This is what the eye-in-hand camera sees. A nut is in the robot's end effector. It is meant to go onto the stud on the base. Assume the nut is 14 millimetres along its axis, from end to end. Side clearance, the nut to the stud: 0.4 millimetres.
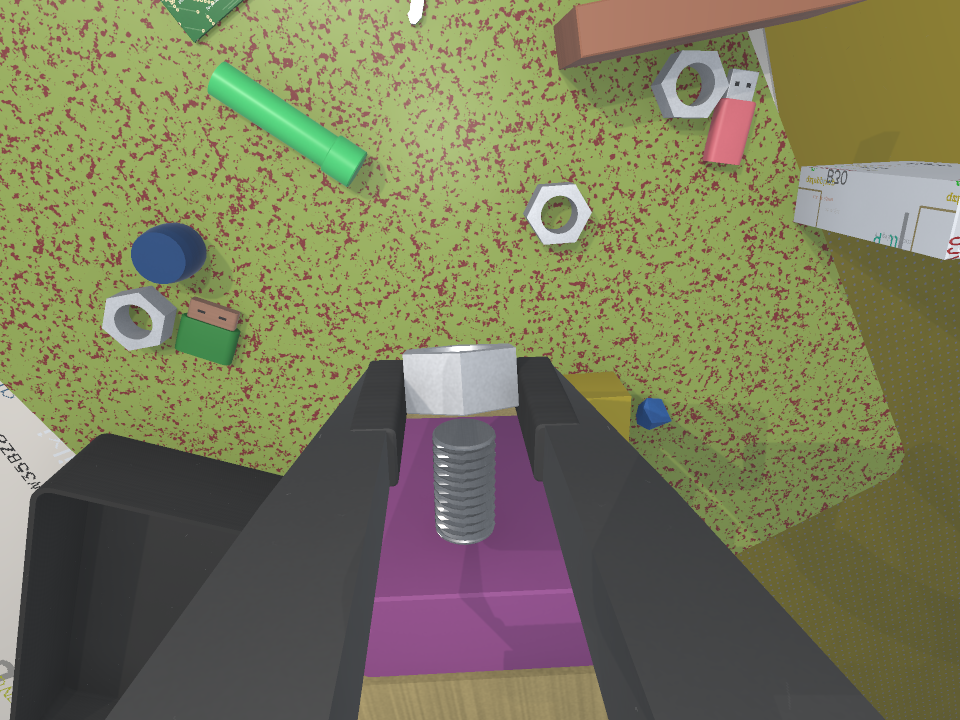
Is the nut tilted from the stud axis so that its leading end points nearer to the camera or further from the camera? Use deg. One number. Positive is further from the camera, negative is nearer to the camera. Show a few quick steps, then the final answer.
If it were straight, the nut would be seen about 65° from end-on
It's seen about 80° from end-on
Its rear end leans 80 - 65 = 15° further from the camera, so its leading end points nearer to the camera
Answer: -15
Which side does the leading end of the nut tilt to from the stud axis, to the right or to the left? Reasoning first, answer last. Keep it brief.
Leading end at (462, 404)
10 mm back along its center line: (459, 363)
If it were straight, that would be at (461, 366)
The difference has a component of 2.0 px to the left
At about 4.23 px/mm, that's 2.0 / 4.23 = 0.5 mm
Its rear end leans asin(0.5 / 10) = 3° that way, so its leading end points to the right
Answer: Right
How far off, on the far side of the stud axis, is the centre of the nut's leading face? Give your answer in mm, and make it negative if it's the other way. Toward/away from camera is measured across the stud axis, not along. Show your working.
Leading end at (462, 404), stud at (463, 431)
Gap along the axis ≈ 7.2 mm
Pushed straight on, it lands at (462, 431)
Its miss has a component of 0.2 px further from the camera
Scale that way ≈ 1.94 px/mm
Offset = 0.2 / 1.94 = 0.1 mm
Answer: 0.1
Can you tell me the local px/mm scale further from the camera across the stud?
1.9
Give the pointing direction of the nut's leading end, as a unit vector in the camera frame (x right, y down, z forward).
[0.06, 0.99, 0.09]
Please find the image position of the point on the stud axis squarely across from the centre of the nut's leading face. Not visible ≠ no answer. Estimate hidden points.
(463, 405)
